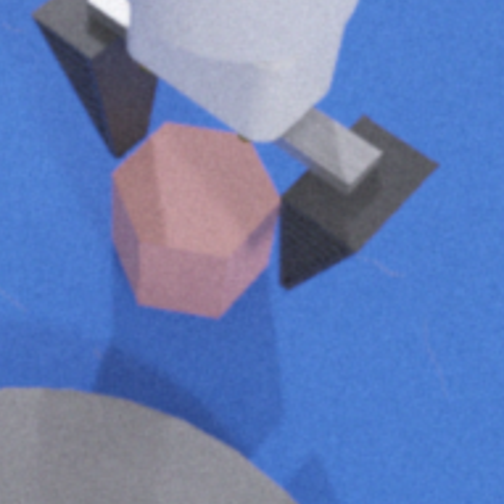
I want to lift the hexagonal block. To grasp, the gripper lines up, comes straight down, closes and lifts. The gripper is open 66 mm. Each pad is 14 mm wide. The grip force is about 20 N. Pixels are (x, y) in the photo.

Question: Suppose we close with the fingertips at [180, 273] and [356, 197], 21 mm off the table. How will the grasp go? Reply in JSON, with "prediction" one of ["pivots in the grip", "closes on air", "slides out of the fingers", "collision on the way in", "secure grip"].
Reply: {"prediction": "collision on the way in"}
